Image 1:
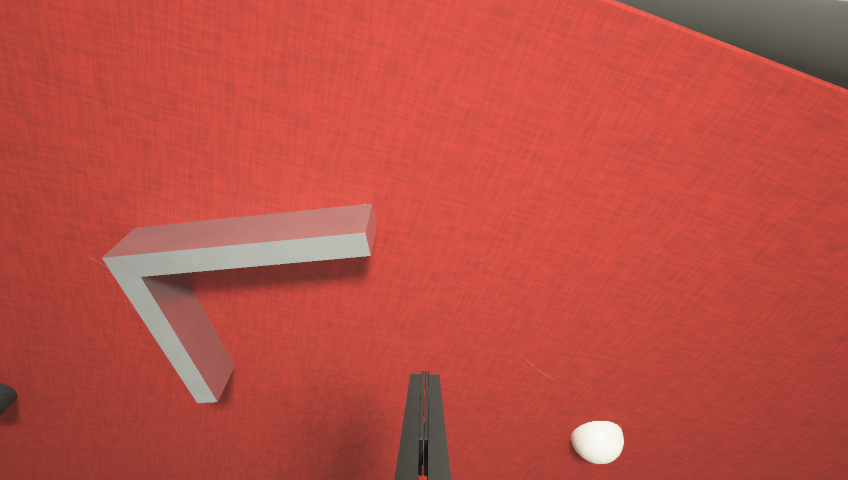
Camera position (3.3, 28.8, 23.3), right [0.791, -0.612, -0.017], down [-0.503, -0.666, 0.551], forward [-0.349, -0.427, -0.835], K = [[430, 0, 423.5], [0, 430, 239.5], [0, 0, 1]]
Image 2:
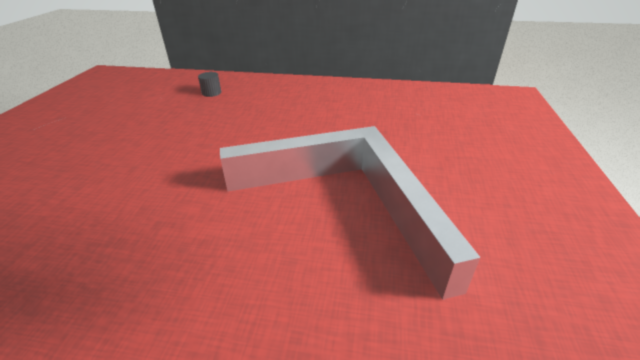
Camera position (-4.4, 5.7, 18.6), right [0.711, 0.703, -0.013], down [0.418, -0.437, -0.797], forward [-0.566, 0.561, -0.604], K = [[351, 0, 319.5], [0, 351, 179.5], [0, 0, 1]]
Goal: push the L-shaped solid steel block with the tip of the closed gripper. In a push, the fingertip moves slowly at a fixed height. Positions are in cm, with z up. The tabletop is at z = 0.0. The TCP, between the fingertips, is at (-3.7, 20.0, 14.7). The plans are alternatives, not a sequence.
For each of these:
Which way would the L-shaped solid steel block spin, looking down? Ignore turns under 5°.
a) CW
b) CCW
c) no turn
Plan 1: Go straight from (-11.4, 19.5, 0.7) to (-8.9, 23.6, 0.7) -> b
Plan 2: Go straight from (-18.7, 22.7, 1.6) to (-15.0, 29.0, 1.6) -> c
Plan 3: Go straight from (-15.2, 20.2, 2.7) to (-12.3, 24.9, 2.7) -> b
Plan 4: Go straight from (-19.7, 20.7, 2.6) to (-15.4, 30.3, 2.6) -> c
